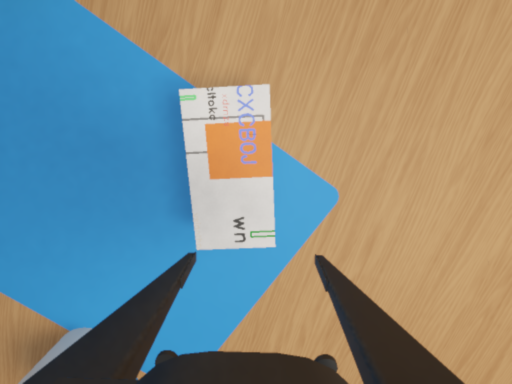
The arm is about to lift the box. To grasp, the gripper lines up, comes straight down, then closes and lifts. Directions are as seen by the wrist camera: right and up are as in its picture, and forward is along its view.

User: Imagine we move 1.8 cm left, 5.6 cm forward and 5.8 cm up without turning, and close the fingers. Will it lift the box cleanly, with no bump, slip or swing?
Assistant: Yes

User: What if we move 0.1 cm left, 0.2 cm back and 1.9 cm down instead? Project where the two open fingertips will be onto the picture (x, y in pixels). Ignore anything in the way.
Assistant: (193, 289) and (313, 292)

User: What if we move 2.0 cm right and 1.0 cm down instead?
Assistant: (230, 273) and (349, 276)

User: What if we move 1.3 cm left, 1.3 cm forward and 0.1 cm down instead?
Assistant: (181, 252) and (289, 254)
